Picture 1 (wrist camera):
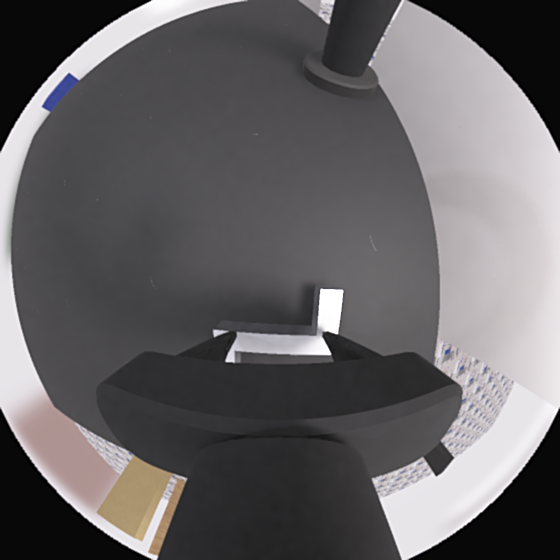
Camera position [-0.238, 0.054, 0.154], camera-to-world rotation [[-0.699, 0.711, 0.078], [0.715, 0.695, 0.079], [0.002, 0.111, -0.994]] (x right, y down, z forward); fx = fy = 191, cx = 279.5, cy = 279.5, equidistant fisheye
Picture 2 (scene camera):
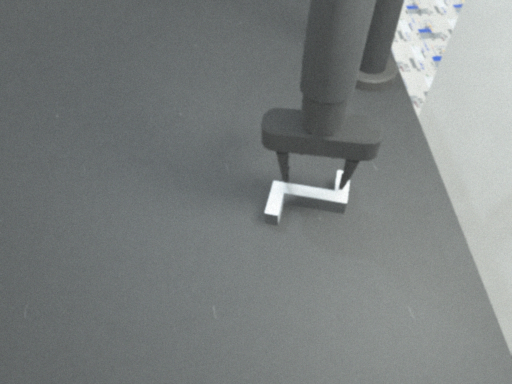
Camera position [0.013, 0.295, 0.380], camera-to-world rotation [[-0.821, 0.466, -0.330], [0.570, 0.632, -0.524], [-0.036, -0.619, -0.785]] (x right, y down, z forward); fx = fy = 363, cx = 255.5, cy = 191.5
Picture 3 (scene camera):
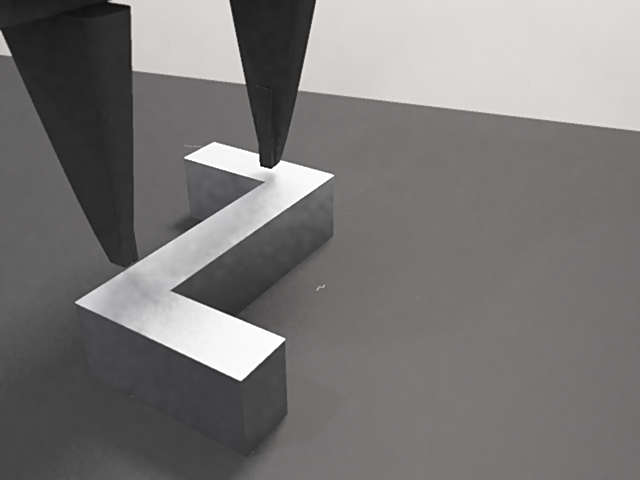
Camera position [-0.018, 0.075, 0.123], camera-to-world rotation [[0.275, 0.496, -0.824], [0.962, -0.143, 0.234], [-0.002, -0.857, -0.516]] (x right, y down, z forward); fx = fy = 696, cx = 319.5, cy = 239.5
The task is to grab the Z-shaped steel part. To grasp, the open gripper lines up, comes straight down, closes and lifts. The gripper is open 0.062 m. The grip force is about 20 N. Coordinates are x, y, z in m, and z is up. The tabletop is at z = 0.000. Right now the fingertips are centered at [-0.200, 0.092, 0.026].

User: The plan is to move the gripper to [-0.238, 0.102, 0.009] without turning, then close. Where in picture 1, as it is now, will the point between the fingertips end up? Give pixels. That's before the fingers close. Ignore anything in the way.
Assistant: [322, 301]

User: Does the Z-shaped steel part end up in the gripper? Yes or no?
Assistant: Yes

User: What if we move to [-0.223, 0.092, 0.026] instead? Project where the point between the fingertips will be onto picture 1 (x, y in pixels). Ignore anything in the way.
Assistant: [302, 312]

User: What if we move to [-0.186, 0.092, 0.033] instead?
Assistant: [265, 351]

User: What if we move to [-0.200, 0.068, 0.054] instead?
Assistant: [247, 326]
